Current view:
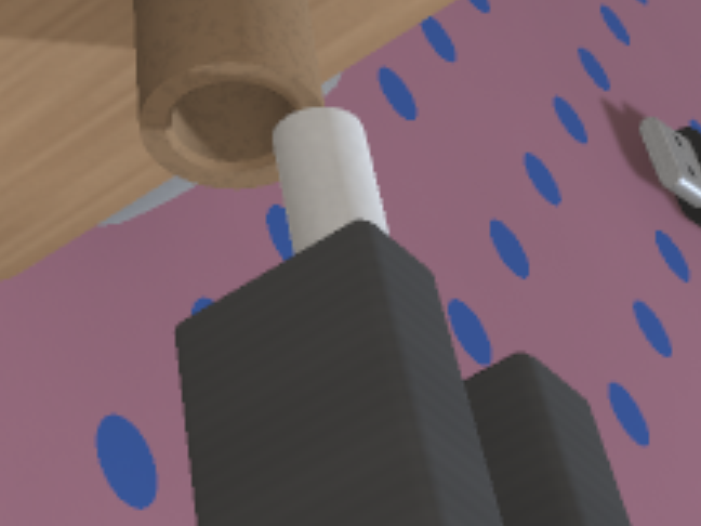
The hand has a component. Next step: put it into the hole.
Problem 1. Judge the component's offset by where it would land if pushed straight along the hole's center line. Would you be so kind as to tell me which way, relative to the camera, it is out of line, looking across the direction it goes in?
Toward the camera

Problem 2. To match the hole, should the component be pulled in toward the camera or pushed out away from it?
Pushed out

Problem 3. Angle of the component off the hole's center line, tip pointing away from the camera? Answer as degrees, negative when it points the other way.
-4

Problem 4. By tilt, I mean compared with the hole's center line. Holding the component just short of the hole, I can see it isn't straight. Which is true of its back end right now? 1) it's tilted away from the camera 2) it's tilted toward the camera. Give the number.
1

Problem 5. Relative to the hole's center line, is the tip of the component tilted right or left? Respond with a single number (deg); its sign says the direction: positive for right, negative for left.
-3
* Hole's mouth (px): (232, 127)
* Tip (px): (318, 135)
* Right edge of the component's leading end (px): (363, 130)
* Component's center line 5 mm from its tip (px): (331, 197)
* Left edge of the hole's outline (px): (172, 130)
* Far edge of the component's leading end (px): (320, 163)
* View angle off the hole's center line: 51°
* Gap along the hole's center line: 2 mm
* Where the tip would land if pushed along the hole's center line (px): (314, 112)
